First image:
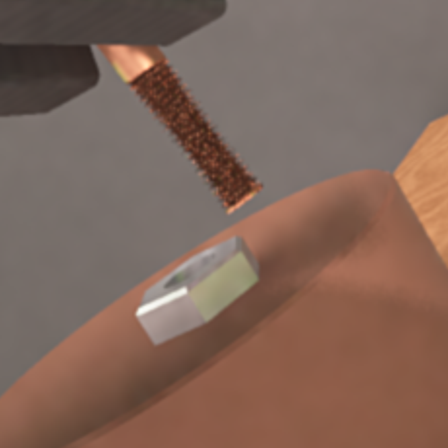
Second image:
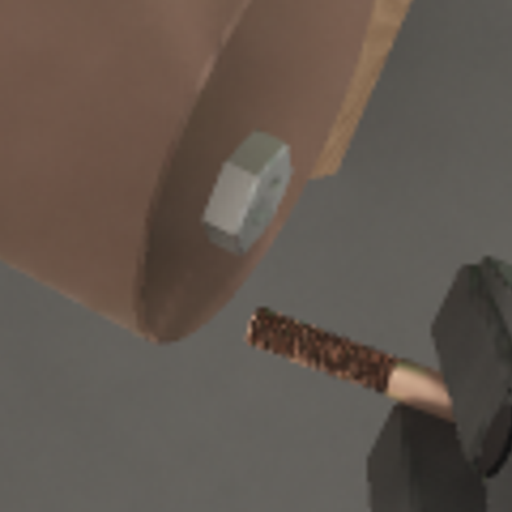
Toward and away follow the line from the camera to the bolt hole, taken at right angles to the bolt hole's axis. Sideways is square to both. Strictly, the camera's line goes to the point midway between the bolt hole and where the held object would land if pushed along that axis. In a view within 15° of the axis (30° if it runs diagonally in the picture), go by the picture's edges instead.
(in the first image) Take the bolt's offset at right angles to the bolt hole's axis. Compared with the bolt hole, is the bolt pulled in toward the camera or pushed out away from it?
Pulled in
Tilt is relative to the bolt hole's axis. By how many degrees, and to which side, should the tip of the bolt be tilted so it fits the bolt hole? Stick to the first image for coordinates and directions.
5° to the left
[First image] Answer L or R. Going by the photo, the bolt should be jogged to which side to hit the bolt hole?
L
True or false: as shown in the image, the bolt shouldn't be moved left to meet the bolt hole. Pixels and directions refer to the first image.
False
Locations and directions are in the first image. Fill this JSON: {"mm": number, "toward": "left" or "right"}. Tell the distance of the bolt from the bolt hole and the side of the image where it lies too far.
{"mm": 7.0, "toward": "right"}
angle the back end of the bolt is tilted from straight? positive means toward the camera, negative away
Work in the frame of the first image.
-5°
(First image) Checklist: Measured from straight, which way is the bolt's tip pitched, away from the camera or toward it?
The tip is pitched 5° toward the camera.
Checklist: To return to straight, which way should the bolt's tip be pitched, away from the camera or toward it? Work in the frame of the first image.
The tip should be pitched 5° away from the camera.
